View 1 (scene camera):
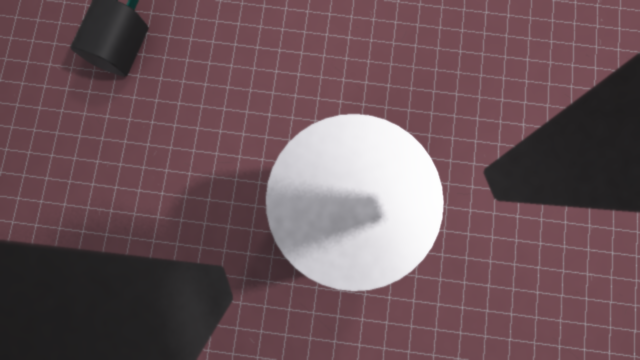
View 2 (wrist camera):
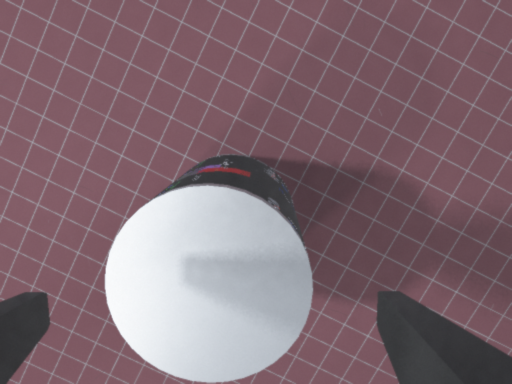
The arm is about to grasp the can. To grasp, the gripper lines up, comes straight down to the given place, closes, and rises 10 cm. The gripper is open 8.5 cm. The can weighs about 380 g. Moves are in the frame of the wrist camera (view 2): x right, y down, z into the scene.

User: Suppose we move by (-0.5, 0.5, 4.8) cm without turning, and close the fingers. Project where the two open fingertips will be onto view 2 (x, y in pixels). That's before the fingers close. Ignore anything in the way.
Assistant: (94, 289) and (326, 288)

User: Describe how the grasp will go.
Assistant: It's held firmly, and lifts cleanly.
